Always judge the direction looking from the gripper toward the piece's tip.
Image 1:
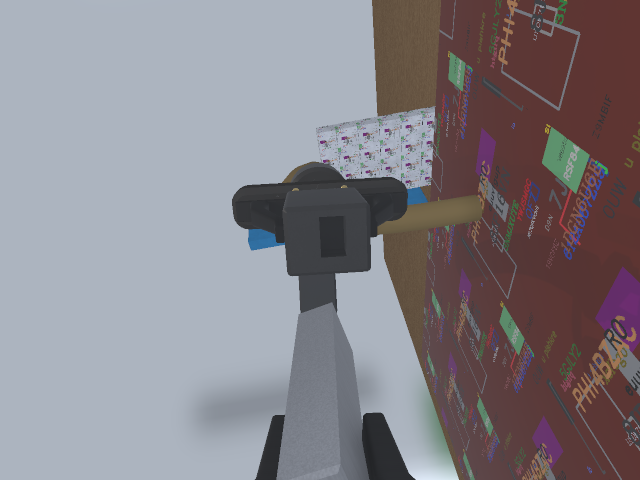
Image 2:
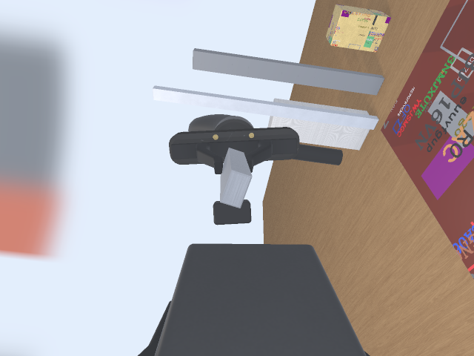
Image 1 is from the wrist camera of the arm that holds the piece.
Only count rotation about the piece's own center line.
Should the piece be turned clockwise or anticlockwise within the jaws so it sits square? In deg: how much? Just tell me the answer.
22° clockwise
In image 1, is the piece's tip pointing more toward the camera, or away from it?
Away
